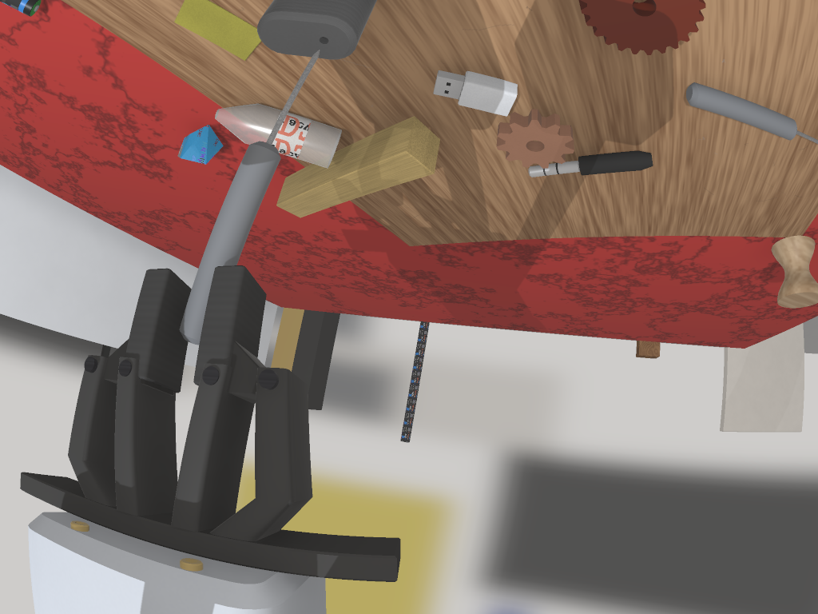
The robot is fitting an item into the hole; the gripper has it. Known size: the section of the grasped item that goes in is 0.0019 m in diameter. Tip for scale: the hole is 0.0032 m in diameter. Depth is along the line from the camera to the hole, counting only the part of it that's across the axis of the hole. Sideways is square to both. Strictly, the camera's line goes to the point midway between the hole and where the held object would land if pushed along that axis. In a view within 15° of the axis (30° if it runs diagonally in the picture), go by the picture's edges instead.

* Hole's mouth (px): [324, 40]
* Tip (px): [319, 49]
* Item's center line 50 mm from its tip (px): [249, 185]
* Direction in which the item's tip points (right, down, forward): [0.36, -0.93, 0.01]
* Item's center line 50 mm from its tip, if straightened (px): [266, 174]
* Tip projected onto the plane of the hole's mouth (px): [322, 44]
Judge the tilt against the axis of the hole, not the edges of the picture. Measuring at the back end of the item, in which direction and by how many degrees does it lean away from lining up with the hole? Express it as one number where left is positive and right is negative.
+4°
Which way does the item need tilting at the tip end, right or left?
Left
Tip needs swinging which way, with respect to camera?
Away from the camera.
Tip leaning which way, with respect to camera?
Toward the camera.
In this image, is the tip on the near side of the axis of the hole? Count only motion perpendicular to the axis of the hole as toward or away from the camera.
No
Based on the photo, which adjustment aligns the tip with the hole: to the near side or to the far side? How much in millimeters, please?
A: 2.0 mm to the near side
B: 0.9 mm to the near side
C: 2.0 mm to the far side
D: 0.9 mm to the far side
A
